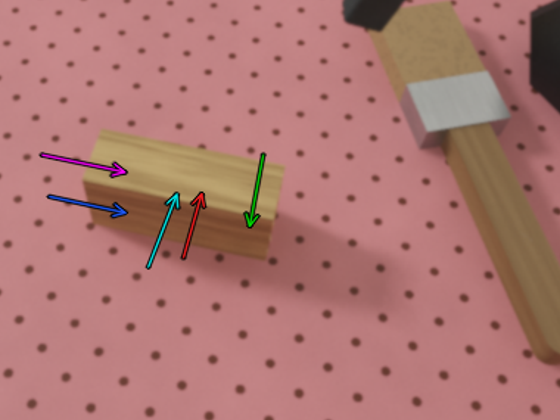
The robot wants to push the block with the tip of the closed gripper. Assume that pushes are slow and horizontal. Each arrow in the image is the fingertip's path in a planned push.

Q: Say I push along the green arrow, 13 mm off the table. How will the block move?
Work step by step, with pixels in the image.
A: The push goes from (263, 154) to (249, 226).
In the image, it goes mostly down.
The center of mass is at (184, 195). Projected to the push's height, it's at (185, 200).
The push's line passes right of the center of mass.
Pushing down, right of the center of mass, turns it clockwise.
Answer: It slides, and turns clockwise by about 30° (seen from above).
